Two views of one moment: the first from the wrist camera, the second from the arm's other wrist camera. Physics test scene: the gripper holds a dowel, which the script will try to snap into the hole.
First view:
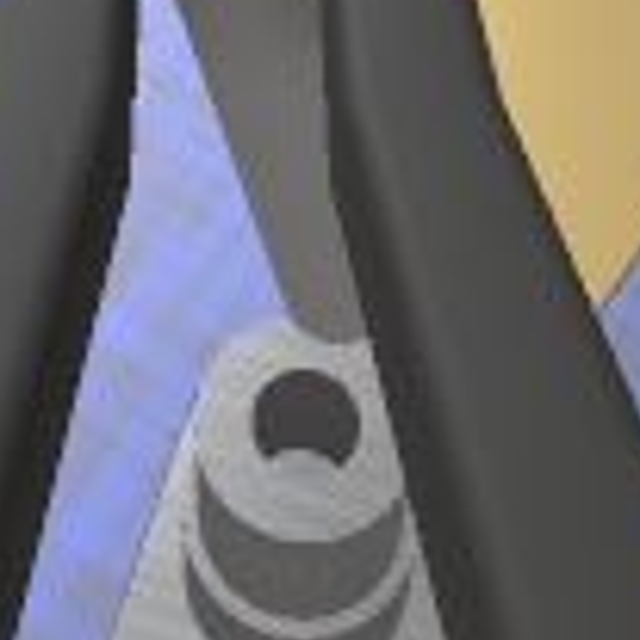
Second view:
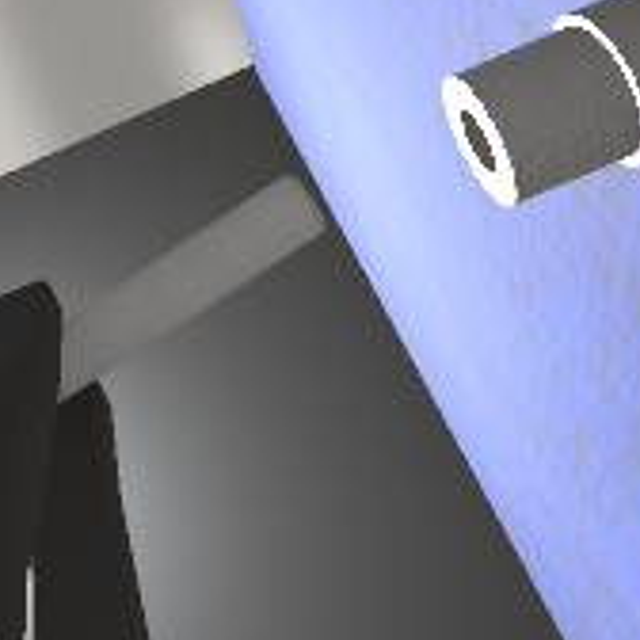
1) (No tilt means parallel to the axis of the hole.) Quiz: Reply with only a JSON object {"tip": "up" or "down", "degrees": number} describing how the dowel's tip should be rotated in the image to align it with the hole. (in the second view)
{"tip": "down", "degrees": 10}
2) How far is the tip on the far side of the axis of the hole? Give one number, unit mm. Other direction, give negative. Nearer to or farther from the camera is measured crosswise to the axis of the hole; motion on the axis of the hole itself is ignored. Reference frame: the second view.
-2
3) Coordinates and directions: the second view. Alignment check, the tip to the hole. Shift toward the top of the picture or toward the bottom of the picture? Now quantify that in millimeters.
2 mm down
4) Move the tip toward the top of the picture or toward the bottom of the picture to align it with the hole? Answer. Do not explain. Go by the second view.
Down
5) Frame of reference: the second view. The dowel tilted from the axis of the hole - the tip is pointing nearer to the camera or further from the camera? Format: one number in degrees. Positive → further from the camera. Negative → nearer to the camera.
-5
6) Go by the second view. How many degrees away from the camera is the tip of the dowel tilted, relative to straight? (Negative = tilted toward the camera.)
-5°
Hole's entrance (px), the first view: [305, 422]
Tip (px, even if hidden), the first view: [344, 292]
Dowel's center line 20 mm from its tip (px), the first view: [312, 190]
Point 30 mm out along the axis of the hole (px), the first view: [314, 294]
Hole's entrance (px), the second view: [478, 141]
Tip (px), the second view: [311, 198]
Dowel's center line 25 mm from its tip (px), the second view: [199, 272]
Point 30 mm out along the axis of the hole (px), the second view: [326, 206]
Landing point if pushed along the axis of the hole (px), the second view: [475, 128]
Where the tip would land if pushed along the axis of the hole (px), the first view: [331, 430]
